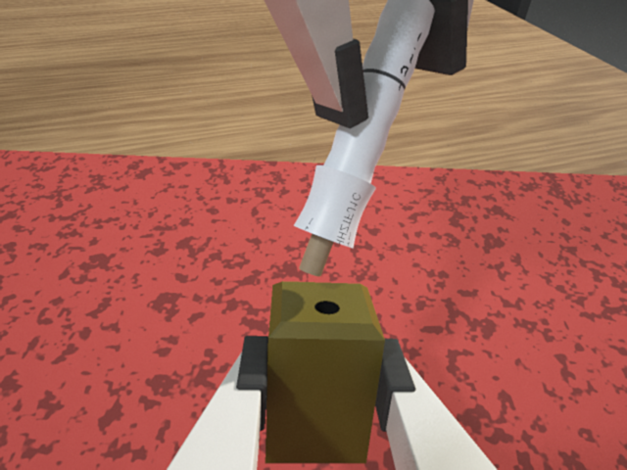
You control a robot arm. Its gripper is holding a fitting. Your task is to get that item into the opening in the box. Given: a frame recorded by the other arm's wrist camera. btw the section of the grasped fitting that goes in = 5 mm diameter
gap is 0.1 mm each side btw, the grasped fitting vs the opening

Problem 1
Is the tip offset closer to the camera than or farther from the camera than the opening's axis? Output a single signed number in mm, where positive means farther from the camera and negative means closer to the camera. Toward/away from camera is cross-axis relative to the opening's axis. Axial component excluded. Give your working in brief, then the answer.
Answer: Tip at (309, 272), opening at (327, 307)
Gap along the axis ≈ 5.4 mm
Pushed straight in, it lands at (308, 294)
Its miss has a component of 11.3 px farther from the camera
Scale that way ≈ 2.48 px/mm
Offset = 11.3 / 2.48 = 4.6 mm
Final answer: 4.6
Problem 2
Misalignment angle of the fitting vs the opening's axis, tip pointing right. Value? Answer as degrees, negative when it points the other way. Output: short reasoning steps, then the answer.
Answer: Tip at (309, 272)
50 mm back along its center line: (394, 49)
If it were straight, that would be at (327, 6)
The difference has a component of 75.8 px right
At about 5.33 px/mm, that's 75.8 / 5.33 = 14.2 mm
Its back end leans asin(14.2 / 50) = 16° that way, so its tip points left
Final answer: -16
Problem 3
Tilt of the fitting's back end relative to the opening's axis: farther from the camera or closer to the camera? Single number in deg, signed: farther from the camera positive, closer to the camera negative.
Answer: 21
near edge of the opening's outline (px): (326, 314)
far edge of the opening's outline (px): (327, 300)
